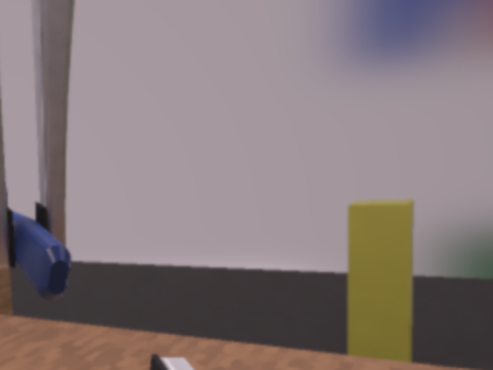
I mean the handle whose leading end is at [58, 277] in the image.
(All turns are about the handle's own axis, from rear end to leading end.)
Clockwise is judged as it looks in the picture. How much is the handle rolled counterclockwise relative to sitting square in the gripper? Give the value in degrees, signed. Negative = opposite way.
-12
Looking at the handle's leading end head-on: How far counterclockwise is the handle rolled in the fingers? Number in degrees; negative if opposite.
-12
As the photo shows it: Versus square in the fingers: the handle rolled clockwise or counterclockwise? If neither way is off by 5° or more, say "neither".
Clockwise
